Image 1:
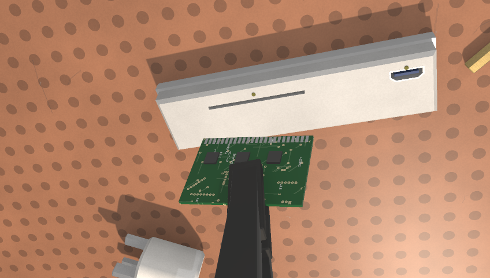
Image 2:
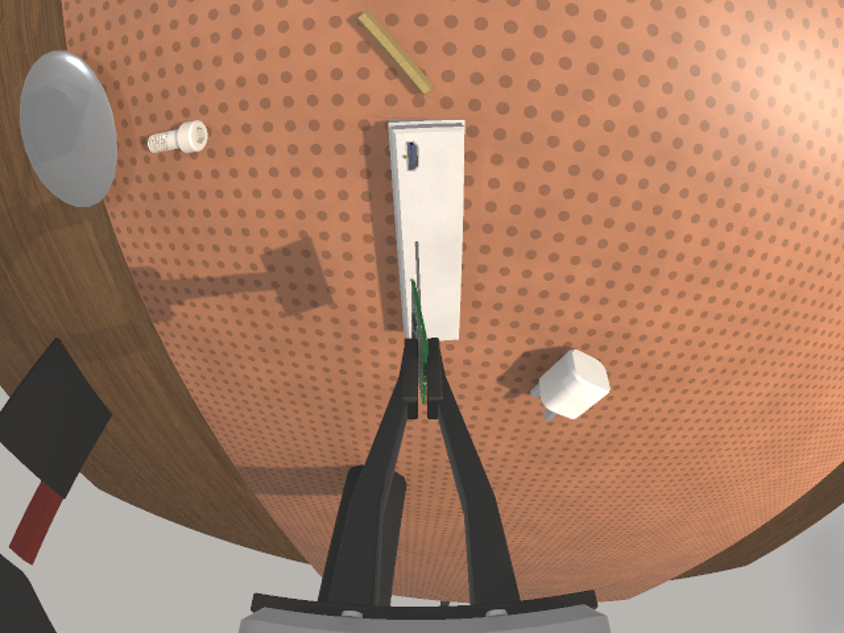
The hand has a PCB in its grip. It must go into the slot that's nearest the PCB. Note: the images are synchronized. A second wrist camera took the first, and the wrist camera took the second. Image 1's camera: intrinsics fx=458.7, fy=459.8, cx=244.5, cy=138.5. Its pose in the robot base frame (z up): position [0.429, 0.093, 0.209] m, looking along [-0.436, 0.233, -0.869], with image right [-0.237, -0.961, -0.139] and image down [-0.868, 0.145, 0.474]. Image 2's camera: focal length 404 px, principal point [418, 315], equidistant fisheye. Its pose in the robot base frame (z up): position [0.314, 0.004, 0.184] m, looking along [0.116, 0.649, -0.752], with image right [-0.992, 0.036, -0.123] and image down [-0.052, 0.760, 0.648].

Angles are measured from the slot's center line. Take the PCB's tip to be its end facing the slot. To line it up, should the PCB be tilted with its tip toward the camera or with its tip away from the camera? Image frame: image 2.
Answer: Tilt it 9° with its tip away from the camera.
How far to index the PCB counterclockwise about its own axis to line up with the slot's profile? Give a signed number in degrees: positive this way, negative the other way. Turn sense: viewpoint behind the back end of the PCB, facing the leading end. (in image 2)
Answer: 1
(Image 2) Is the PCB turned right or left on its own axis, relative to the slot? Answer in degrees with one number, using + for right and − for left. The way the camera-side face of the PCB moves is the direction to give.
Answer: 1
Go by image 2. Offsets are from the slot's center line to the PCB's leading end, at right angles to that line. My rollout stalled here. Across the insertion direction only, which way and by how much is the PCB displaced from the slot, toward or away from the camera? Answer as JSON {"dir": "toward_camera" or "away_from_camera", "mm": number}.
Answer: {"dir": "toward_camera", "mm": 4.8}
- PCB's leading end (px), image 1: [256, 137]
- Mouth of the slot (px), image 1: [255, 100]
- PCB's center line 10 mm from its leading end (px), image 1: [251, 154]
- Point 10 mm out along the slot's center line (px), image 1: [253, 111]
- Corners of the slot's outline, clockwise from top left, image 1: [208, 106], [303, 90], [304, 93], [209, 109]
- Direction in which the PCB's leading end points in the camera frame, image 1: [0.22, -0.71, 0.67]
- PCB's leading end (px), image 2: [413, 315]
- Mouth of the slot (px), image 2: [418, 279]
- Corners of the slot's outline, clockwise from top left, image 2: [414, 242], [418, 241], [421, 312], [418, 312]
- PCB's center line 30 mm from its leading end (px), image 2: [422, 365]
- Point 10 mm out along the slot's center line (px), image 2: [419, 289]
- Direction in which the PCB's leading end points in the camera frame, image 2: [-0.15, -0.75, 0.65]
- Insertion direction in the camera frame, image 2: [-0.07, -0.65, 0.76]
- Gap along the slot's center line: 37.6 mm
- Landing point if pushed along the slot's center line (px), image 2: [409, 273]
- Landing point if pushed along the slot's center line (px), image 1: [262, 90]
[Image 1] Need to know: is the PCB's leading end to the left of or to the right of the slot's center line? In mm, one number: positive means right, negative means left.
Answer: 2.7
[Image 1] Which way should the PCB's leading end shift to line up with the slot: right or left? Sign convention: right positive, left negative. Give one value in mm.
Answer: -2.7
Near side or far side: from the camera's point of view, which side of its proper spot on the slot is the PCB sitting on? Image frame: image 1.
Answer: Near side
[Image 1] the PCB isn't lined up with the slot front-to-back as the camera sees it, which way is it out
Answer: forward, toward the camera
